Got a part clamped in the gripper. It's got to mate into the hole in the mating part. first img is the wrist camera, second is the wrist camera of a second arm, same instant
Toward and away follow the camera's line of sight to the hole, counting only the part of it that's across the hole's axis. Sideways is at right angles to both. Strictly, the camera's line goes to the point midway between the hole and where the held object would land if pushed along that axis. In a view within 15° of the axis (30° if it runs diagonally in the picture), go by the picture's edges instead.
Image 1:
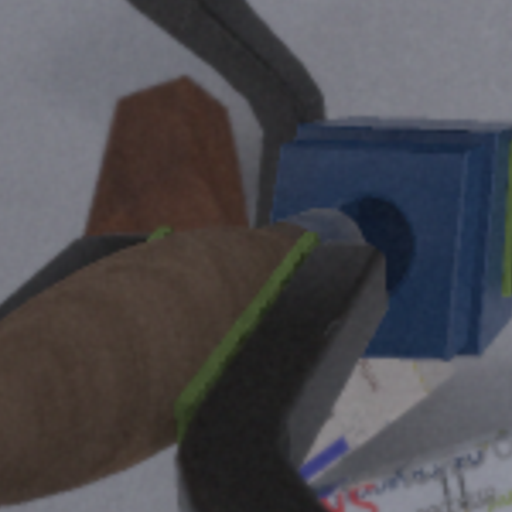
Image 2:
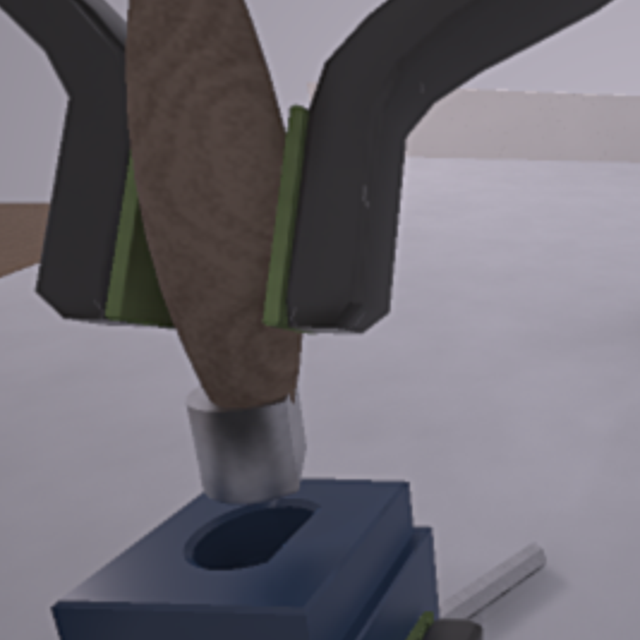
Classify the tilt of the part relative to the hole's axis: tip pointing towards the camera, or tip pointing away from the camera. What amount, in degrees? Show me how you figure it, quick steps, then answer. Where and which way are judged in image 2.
If it were straight, the part would be seen about 64° from end-on
It's seen about 64° from end-on
Its back end leans 64 - 64 = 0°
Final answer: 0°
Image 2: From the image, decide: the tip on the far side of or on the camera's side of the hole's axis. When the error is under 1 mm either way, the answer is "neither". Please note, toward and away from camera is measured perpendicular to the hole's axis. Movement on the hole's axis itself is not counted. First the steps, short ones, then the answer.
Image 2: tip at (268, 476), hole at (258, 531)
Image 1: tip at (318, 260), hole at (361, 250)
Let g be the gap along the axis, d the offset away from image 2's camera, and s the offset to the right in image 2
s ≈ 1.5 mm
In image 2 it looks 4.6 mm out along the axis: 0.87 g + 0.5 d - 0.01 s = 4.6
In image 1 it looks -1.1 mm across the axis (down is positive): 0.99 d + 0.12 s = -1.1
Solving: g = 6.0 mm, d = -1.3 mm
Final answer: camera's side
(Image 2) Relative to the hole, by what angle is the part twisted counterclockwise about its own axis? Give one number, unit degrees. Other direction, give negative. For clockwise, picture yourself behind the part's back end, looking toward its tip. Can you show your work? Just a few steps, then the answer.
Across its tip, its midline runs from (221, 484) to (314, 469)
Matched to the hole, that would run from (229, 475) to (308, 477)
So it's rolled about 25° counterclockwise
Final answer: +25
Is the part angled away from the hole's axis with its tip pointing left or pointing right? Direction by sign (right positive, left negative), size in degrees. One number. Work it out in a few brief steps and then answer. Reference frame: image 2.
Tip at (268, 476)
30 mm back along its center line: (214, 143)
If it were straight, that would be at (214, 143)
The difference has a component of 0.0 px left
At about 15.37 px/mm, that's 0.0 / 15.37 = 0.0 mm
Its back end leans asin(0.0 / 30) = 0° that way
Final answer: 0
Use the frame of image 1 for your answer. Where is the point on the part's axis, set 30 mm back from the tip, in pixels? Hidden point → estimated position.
(124, 356)
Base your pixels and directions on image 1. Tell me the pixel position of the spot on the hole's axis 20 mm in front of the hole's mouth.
(269, 298)
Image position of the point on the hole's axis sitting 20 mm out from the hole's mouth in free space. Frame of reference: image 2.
(224, 333)
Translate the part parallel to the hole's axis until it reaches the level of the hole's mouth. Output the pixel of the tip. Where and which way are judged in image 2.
(278, 532)
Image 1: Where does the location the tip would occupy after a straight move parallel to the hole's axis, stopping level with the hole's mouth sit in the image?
(343, 248)
